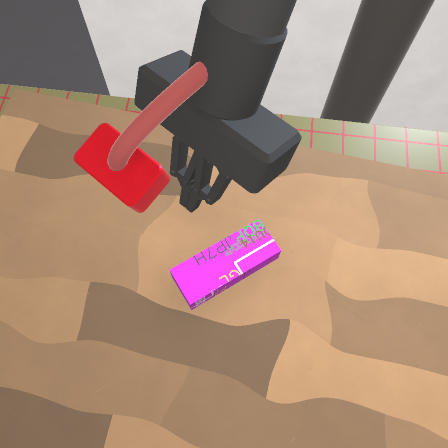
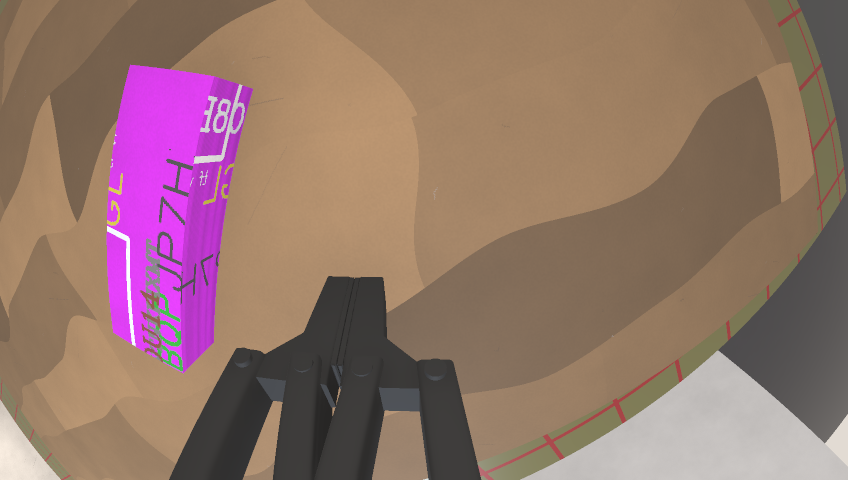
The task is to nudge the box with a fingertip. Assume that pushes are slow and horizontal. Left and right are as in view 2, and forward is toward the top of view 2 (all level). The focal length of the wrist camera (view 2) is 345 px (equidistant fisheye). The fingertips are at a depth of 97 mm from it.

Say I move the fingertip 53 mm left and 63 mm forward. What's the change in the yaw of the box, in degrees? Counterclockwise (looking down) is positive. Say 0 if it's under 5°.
33
